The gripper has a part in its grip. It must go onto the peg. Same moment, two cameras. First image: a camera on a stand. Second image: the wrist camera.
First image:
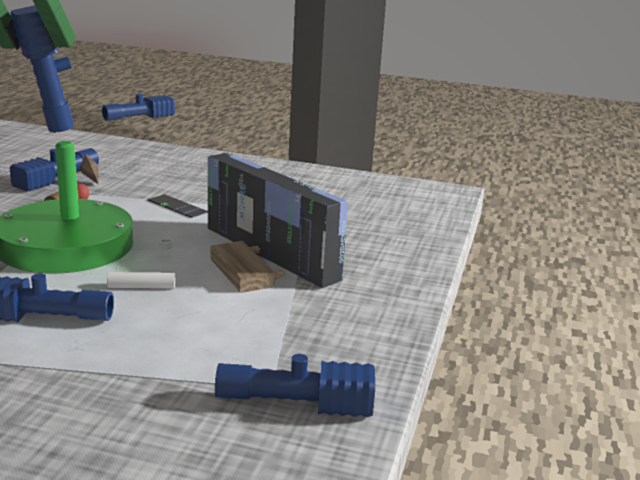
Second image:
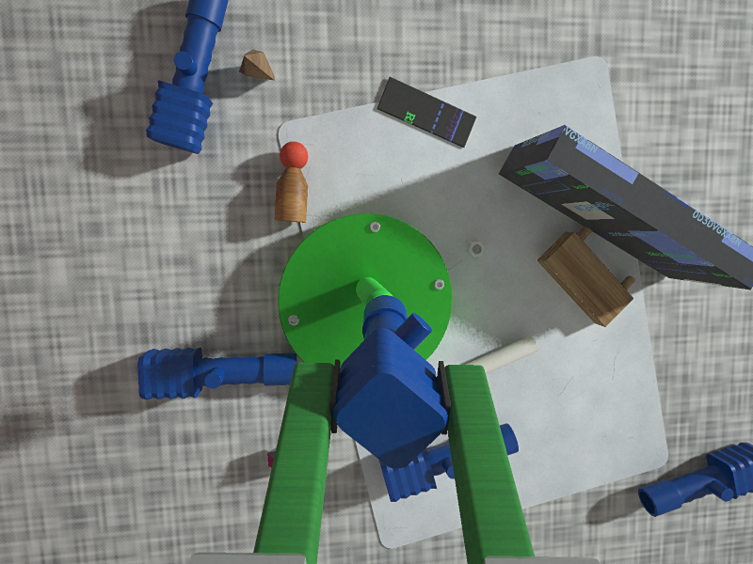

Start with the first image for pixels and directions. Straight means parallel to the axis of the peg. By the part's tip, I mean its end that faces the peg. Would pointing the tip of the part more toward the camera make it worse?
No
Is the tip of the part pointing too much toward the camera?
No
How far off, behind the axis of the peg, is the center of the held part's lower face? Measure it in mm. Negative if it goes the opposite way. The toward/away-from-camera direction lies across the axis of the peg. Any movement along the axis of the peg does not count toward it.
-2.3
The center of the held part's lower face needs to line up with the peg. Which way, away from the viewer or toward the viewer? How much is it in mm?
Away, 2.3 mm
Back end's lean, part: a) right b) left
b
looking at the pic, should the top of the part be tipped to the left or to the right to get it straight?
right
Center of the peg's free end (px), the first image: (64, 142)
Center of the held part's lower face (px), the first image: (61, 128)
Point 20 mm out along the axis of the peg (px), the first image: (62, 116)
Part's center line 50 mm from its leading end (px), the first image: (43, 63)
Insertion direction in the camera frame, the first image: [-0.05, 0.92, 0.39]
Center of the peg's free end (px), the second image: (381, 305)
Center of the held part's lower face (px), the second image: (385, 315)
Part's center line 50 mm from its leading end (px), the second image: (387, 362)
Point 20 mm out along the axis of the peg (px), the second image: (387, 312)
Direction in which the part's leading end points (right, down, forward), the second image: [0.00, -0.26, 0.97]
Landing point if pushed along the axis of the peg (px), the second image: (381, 311)
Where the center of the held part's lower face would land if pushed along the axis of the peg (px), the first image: (62, 143)
